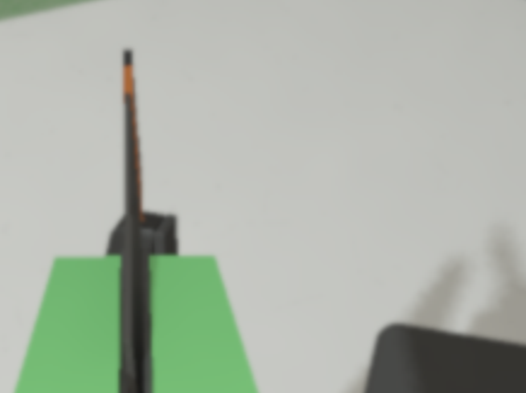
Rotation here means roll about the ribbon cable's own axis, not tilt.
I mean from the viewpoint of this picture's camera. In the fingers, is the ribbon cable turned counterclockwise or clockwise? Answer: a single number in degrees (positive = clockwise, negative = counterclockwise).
-3.9
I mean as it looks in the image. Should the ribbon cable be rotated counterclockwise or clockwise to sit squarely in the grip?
clockwise
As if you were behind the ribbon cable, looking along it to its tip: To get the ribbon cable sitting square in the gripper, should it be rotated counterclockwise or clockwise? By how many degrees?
3.9° clockwise
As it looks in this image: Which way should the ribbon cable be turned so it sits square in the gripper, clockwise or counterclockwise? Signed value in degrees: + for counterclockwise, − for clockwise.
-3.9
